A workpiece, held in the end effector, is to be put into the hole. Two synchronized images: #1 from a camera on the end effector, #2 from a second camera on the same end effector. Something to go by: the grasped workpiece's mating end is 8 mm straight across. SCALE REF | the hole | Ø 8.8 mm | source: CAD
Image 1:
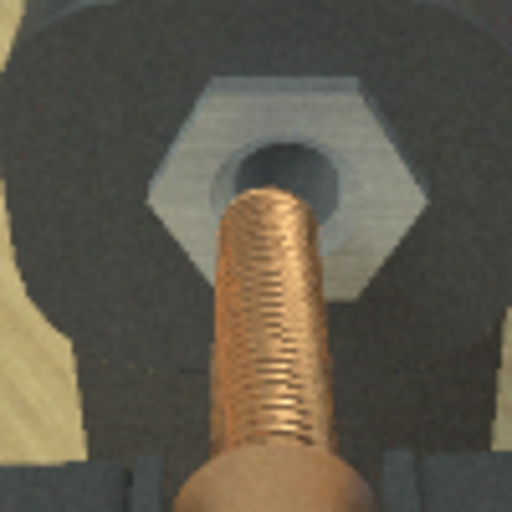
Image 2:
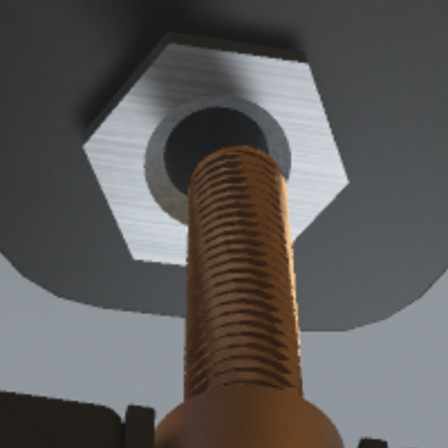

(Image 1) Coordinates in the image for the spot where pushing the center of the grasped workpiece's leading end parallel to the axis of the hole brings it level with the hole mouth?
(270, 202)

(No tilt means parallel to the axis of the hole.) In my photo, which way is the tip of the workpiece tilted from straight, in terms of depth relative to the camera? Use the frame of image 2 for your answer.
Toward the camera

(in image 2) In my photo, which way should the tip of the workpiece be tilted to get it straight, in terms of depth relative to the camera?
Away from the camera

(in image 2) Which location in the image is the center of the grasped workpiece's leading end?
(237, 186)

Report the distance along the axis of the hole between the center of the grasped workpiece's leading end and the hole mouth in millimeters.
3.9 mm

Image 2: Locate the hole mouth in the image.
(217, 164)

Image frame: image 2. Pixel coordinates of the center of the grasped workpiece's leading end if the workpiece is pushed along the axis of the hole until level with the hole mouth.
(233, 166)

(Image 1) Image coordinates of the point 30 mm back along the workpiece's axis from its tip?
(274, 476)

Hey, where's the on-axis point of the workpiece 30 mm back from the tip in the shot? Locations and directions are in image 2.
(244, 419)

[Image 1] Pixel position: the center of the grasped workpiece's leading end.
(268, 230)

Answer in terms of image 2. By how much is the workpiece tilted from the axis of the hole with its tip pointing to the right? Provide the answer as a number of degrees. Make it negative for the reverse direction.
+5

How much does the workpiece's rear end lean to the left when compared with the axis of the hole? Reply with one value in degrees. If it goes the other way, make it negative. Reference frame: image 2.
+5

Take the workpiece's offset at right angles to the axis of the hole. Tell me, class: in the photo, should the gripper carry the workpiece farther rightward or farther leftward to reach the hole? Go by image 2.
It should carry it farther leftward.

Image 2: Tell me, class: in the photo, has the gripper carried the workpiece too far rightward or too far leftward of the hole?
It has carried it too far rightward.

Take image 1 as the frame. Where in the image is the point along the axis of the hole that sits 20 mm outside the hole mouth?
(276, 362)

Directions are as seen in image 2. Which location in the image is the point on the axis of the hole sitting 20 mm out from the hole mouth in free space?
(238, 283)

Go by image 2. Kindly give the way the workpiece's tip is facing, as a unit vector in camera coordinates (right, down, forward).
[-0.01, -0.60, 0.80]

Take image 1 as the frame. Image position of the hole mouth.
(286, 201)

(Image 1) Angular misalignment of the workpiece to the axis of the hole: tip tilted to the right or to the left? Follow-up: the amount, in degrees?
left, 3°
